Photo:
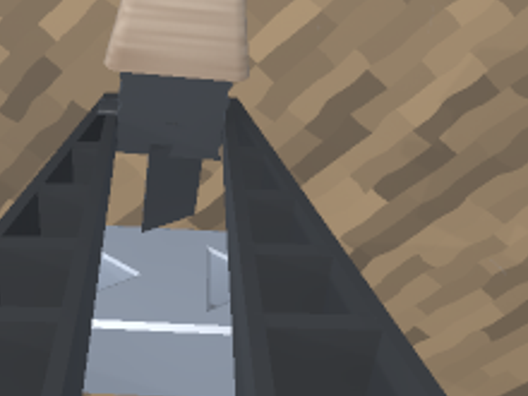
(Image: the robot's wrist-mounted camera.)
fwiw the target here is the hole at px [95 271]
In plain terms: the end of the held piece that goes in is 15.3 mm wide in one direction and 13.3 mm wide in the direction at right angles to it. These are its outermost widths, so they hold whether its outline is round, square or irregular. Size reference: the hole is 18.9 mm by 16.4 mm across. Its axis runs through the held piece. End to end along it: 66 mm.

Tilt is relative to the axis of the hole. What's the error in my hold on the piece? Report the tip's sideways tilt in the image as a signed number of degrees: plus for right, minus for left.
-4°
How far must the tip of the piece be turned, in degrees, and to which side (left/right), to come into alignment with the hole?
4 degrees, right
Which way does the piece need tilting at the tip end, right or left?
Right
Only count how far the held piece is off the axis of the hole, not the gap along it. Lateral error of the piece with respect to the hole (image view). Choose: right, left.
Right
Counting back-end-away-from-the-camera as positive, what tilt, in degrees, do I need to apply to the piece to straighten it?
-3 degrees
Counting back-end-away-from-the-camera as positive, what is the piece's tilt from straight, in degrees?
3 degrees
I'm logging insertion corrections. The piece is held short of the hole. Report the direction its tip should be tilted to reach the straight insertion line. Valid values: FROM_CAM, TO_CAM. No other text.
FROM_CAM
